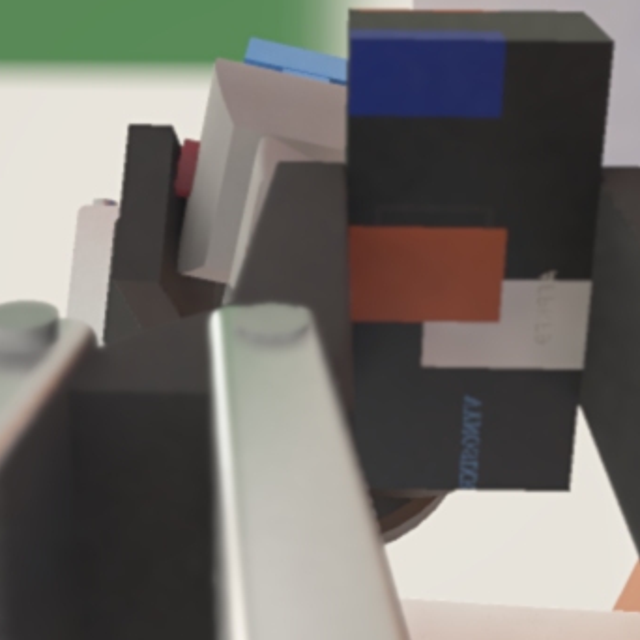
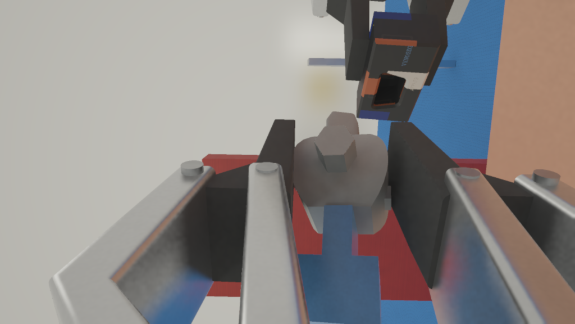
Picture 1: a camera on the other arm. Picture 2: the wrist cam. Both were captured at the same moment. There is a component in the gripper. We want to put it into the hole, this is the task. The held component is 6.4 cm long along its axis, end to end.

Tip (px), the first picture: (276, 239)
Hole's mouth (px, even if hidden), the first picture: (448, 194)
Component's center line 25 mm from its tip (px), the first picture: (285, 181)
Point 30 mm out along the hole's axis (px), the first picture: (427, 120)
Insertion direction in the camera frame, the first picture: [-0.02, 0.37, -0.93]
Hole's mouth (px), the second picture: (389, 92)
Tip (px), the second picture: (344, 124)
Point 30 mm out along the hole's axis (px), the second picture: (391, 156)
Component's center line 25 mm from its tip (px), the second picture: (343, 192)
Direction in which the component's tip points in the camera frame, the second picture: [0.10, -0.86, 0.50]
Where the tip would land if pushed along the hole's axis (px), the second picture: (347, 61)
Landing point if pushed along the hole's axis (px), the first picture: (265, 329)
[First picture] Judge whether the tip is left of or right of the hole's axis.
Left
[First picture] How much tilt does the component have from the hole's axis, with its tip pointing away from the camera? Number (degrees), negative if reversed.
0
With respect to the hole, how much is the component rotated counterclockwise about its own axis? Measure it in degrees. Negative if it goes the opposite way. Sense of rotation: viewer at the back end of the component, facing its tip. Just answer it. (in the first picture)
12
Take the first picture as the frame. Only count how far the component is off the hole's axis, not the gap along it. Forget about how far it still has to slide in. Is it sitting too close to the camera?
No
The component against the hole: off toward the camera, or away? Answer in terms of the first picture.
away
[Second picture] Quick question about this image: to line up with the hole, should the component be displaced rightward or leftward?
It should be displaced rightward.
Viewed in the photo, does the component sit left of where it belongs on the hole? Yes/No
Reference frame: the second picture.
Yes
